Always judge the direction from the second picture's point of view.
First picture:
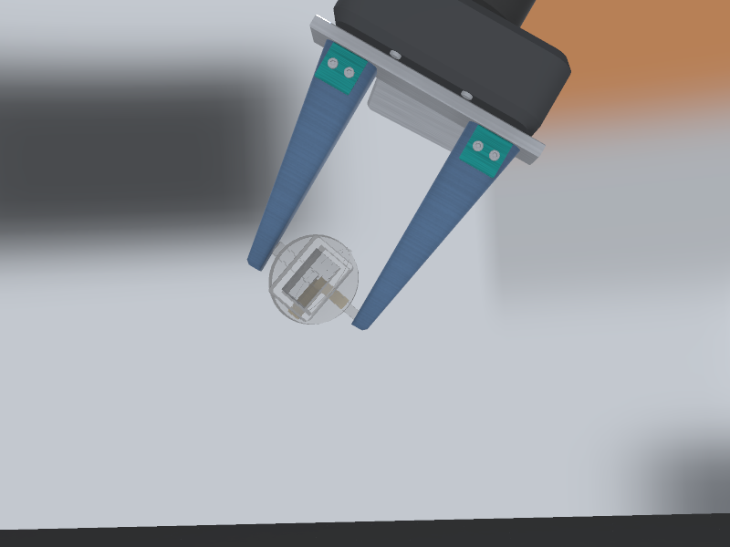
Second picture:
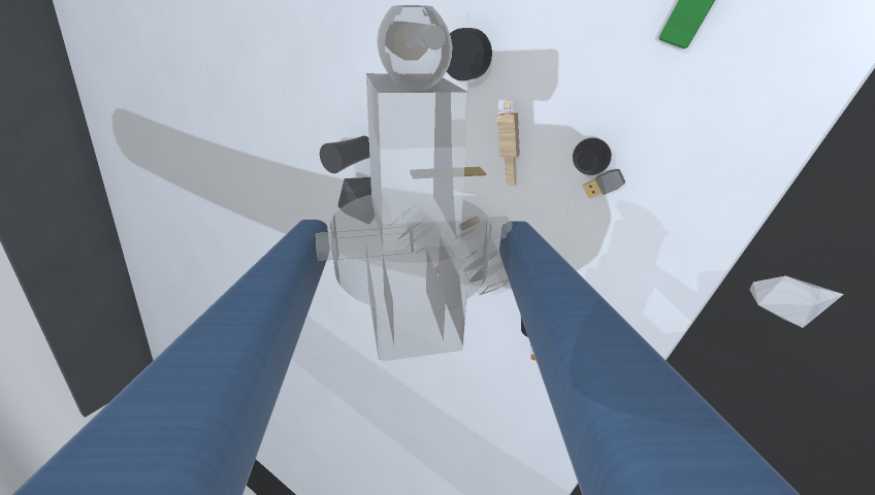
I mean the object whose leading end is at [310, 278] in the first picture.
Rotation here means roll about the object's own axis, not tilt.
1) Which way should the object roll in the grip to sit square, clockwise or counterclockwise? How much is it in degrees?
10° clockwise
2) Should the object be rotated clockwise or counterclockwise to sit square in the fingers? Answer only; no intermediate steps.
clockwise
